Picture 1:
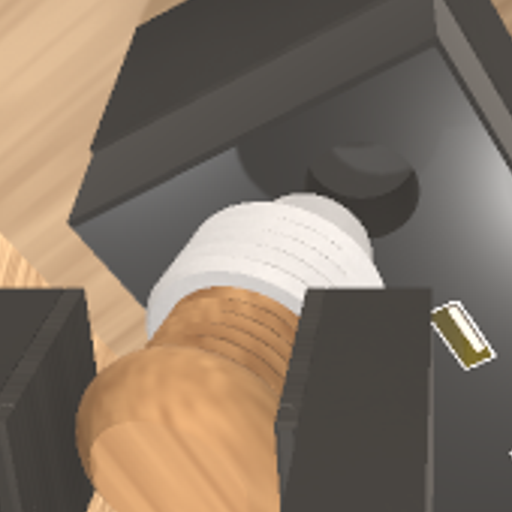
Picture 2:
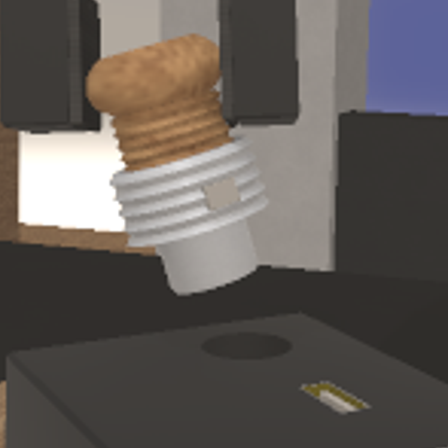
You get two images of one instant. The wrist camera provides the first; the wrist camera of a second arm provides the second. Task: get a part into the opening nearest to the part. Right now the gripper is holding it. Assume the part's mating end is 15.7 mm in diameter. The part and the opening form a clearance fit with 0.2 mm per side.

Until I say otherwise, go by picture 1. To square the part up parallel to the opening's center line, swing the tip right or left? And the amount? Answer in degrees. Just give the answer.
18° left

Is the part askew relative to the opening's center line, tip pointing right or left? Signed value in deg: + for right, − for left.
+18

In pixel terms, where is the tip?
(315, 243)

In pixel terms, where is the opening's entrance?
(361, 192)

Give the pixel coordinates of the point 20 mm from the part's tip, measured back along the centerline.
(255, 342)

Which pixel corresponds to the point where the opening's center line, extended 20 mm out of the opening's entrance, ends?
(360, 282)

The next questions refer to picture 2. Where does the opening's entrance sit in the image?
(247, 345)

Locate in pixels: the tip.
(215, 278)

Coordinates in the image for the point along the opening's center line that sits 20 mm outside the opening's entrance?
(250, 234)

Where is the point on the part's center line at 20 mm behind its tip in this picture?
(183, 170)

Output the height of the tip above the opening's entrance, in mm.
12

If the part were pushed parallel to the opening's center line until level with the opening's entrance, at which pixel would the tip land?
(214, 344)

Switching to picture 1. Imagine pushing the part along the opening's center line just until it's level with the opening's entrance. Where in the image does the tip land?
(318, 191)

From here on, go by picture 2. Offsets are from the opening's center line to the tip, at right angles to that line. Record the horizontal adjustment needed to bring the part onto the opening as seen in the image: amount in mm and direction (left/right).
6 mm right

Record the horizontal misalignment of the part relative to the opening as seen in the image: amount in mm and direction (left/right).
6 mm left
